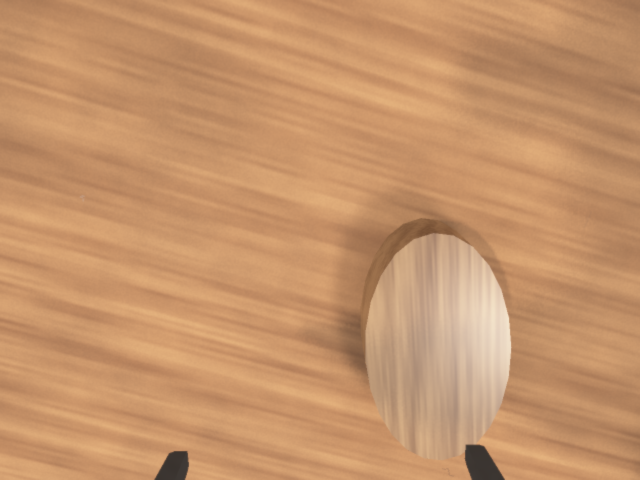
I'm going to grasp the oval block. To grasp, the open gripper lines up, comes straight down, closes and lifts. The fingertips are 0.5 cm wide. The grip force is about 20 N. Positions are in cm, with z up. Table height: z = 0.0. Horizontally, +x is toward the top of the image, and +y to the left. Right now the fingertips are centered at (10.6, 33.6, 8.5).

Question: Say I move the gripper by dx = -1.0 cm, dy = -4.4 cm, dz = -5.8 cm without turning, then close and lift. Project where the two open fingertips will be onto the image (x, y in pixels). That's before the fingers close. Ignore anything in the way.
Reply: (348, 373) and (539, 368)

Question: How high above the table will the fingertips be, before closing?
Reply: 2.7 cm

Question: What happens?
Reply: The fingers miss it, and close on air.
